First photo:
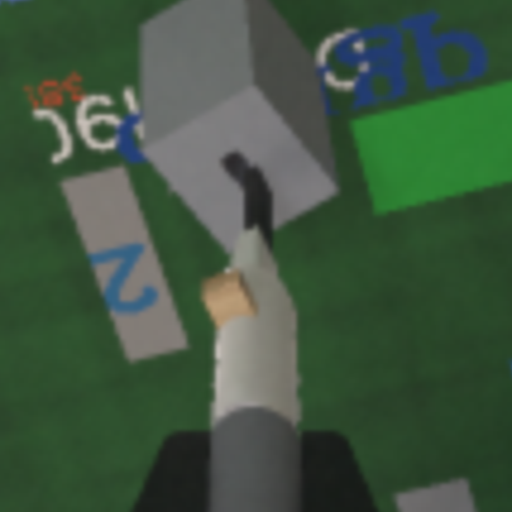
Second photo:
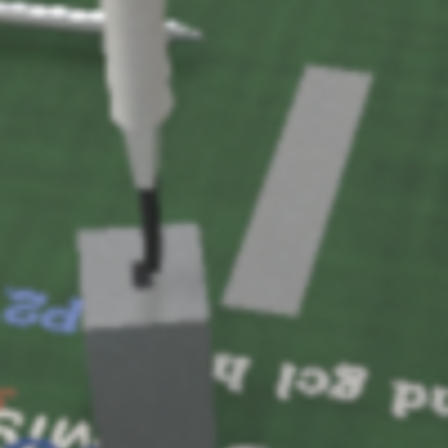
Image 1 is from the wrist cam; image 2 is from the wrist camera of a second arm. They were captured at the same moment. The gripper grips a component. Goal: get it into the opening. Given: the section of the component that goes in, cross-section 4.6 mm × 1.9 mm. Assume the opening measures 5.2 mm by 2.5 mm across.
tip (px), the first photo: (258, 182)
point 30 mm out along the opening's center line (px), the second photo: (126, 77)
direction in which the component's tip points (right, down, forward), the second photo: [-0.04, 0.78, 0.62]
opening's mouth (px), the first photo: (241, 171)
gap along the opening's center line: 2.4 mm
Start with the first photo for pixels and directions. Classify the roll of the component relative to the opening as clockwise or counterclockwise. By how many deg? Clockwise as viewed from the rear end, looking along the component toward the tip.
Unclear from this view: somewhere between 35° clockwise and 2° clockwise. I'd look again from closer, or from another side.
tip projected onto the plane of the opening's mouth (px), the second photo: (155, 277)
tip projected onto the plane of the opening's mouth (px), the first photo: (257, 169)
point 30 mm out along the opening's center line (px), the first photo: (258, 368)
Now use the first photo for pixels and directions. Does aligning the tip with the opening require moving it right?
no
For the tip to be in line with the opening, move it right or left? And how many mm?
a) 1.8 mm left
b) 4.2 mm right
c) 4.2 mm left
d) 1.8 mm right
a
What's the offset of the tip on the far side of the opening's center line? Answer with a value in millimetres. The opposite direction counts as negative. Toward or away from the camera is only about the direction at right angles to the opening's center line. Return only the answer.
-0.1
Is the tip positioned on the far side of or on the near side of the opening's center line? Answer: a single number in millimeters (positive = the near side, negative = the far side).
0.1
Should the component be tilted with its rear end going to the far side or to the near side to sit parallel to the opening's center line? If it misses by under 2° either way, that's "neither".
far side
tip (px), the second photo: (154, 263)
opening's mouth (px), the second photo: (142, 274)
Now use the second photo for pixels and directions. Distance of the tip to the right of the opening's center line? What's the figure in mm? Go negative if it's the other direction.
1.6
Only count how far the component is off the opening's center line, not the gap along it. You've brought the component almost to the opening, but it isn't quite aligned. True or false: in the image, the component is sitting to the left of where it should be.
False
